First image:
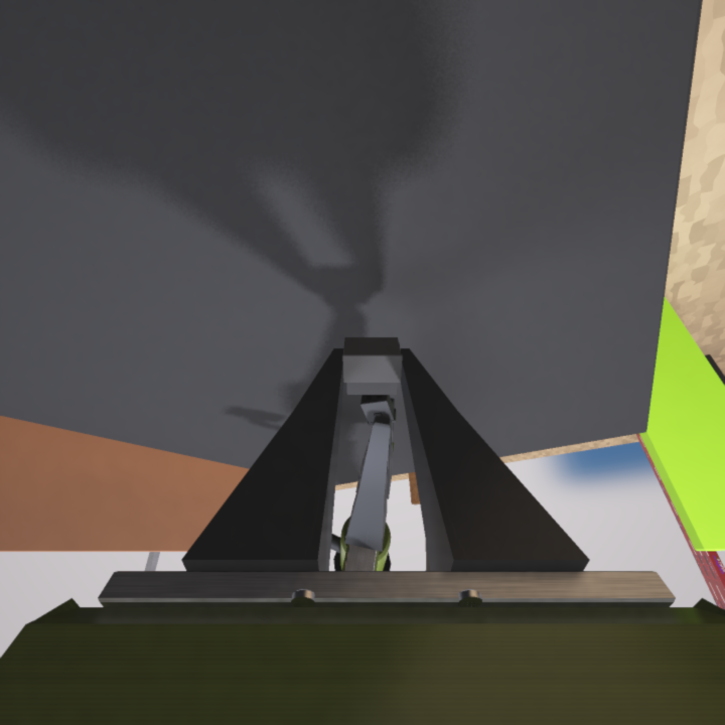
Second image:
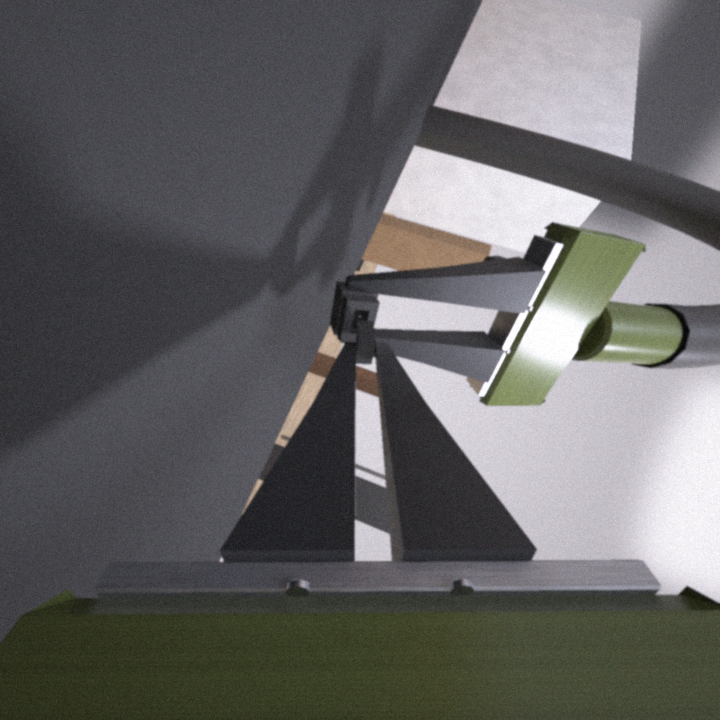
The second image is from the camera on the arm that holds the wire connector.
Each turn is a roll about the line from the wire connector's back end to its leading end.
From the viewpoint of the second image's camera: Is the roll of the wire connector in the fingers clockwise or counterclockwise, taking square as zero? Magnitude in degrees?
5 degrees clockwise
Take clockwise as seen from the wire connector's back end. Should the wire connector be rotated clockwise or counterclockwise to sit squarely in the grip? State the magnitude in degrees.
5 degrees counterclockwise
